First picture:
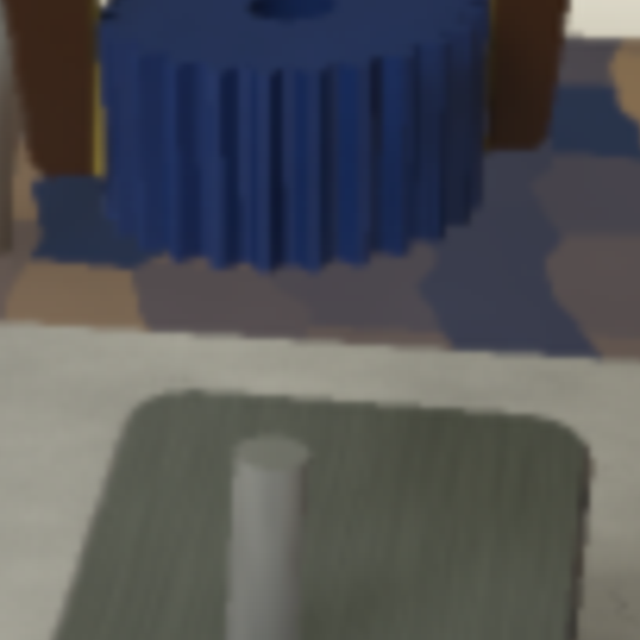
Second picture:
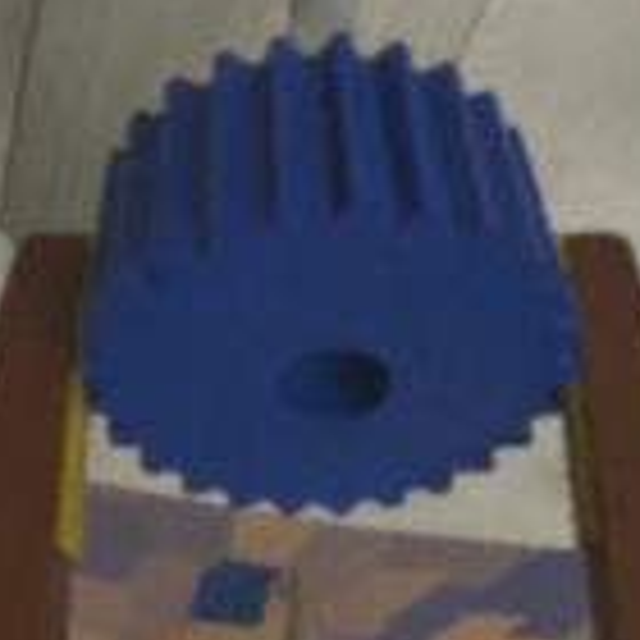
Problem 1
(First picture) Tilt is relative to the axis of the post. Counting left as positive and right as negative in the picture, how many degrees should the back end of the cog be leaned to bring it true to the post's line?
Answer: -3.4°

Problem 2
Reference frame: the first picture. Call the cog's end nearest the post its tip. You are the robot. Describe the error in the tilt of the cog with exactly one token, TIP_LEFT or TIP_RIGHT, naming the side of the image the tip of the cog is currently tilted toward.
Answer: TIP_RIGHT
